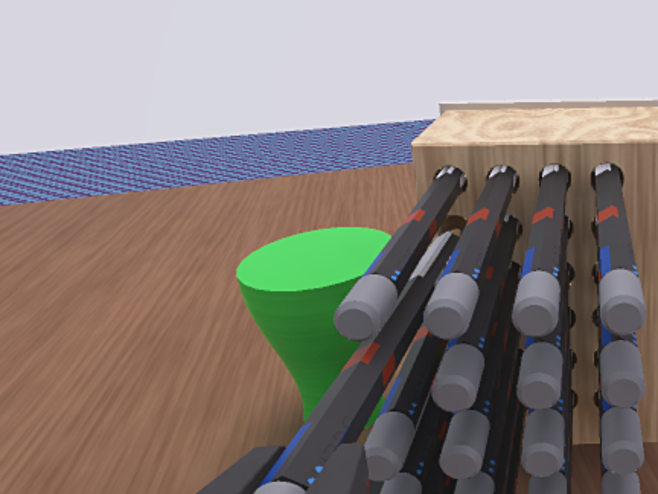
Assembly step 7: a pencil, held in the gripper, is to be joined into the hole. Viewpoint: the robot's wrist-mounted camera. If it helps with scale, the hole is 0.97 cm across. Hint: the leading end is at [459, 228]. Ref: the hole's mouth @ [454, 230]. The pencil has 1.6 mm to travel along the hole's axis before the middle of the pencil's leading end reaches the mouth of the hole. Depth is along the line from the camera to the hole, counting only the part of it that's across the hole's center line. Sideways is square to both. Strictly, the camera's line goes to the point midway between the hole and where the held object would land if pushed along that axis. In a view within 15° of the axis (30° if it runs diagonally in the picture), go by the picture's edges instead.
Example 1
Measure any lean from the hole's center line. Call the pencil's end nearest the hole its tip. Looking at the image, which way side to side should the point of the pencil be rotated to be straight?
Left
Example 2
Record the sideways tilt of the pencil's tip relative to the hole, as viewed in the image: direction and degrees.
Right, 2°
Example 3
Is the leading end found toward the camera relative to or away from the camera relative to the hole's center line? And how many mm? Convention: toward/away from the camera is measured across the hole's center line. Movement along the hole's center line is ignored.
toward, 2.0 mm
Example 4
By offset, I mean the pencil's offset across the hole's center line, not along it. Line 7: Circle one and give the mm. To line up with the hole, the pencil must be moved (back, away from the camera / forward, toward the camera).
Back, away from the camera, 2.0 mm
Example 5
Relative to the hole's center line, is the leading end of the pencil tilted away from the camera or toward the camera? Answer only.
away
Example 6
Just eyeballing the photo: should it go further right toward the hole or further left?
It should go further left.
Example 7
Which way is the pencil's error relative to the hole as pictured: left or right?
Right
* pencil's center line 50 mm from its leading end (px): [411, 304]
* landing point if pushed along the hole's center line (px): [460, 226]
